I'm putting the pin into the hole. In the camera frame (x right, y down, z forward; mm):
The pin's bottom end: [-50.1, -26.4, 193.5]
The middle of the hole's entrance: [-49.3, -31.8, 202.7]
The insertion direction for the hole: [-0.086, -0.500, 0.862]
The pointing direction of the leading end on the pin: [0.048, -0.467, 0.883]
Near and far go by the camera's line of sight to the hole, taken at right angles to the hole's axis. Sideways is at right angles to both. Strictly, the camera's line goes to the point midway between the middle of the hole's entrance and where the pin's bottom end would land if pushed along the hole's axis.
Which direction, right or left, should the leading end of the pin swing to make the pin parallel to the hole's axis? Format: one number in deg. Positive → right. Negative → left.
-7.9
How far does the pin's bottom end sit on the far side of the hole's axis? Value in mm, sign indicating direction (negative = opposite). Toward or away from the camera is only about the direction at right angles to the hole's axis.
0.7
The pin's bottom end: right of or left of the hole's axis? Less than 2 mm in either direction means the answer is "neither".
neither
